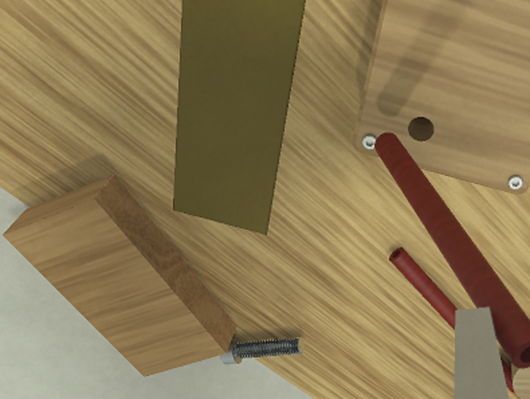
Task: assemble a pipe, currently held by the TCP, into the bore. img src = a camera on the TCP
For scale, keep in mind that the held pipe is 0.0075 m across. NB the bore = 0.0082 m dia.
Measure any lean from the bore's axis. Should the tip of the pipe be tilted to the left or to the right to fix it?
The tip should be tilted to the right.
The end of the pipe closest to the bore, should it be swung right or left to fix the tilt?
It should be swung right.
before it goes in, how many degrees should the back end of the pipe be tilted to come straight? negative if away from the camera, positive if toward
-6°
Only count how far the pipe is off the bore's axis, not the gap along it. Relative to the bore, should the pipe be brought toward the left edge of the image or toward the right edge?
It should be brought toward the right edge.
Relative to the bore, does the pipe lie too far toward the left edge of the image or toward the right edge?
It lies too far toward the left edge.
